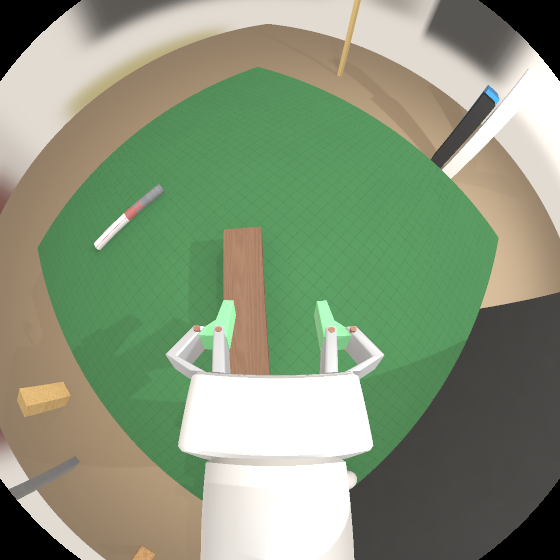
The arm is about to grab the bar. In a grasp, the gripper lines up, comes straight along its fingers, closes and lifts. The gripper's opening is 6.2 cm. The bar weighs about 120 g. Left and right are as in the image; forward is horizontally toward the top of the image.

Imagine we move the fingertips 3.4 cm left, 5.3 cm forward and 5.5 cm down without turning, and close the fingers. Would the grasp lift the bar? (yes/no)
yes

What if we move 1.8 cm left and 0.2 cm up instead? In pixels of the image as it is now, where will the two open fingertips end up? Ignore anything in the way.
[211, 307] and [292, 308]

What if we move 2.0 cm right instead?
[260, 308] and [340, 308]

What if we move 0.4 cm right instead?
[240, 308] and [320, 308]

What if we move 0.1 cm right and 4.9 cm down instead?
[244, 312] and [306, 312]
